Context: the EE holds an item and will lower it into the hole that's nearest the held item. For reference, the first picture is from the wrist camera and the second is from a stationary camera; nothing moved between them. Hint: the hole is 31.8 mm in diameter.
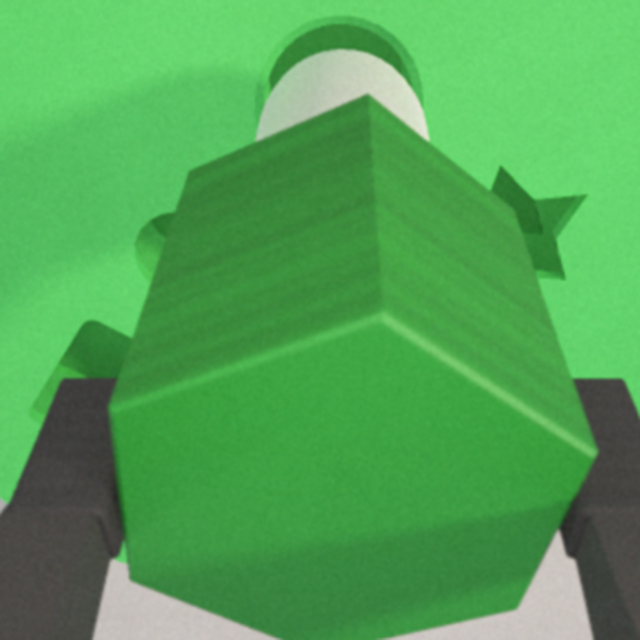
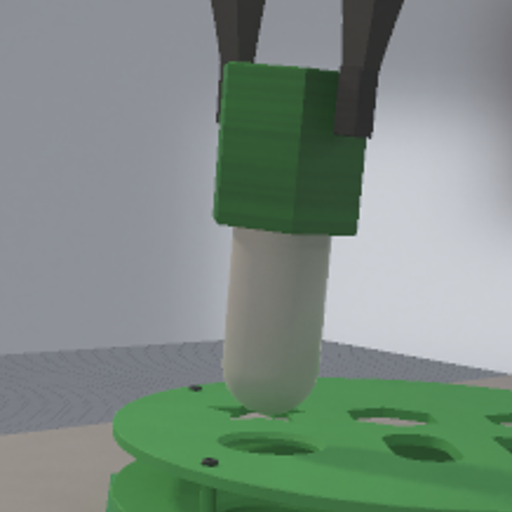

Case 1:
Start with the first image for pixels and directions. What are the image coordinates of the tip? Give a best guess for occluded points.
[342, 113]
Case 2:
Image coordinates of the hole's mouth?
[339, 109]
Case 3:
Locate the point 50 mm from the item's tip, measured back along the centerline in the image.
[342, 237]
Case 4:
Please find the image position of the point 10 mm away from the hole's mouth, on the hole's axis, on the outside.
[342, 127]
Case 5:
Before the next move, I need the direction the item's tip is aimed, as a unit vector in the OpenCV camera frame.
[0.00, -0.69, 0.72]
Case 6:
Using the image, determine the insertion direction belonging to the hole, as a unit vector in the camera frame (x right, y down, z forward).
[-0.05, -0.69, 0.72]
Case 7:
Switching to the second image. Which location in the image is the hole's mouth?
[271, 442]
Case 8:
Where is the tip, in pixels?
[266, 412]
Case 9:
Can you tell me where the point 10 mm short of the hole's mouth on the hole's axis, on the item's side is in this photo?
[273, 412]
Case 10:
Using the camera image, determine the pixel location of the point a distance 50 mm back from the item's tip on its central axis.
[280, 257]
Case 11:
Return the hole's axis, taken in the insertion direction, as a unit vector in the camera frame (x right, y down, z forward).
[-0.06, 0.98, 0.19]
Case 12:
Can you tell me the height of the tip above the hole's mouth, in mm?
10.2 mm
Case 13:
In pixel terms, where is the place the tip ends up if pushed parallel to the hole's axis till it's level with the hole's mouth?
[265, 443]
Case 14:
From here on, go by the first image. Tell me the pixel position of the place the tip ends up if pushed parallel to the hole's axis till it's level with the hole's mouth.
[340, 94]
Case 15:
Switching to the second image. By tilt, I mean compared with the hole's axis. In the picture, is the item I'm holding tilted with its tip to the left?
Yes
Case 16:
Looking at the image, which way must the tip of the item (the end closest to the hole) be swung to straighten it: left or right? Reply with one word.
right
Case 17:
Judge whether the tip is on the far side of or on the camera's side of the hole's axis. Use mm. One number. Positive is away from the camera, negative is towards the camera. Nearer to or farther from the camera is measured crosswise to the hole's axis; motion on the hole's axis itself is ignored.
-1.9
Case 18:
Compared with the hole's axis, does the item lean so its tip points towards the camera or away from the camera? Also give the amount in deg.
away, 2 deg
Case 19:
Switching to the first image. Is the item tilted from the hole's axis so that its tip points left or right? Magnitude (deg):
right, 3 deg
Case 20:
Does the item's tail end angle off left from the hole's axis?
yes
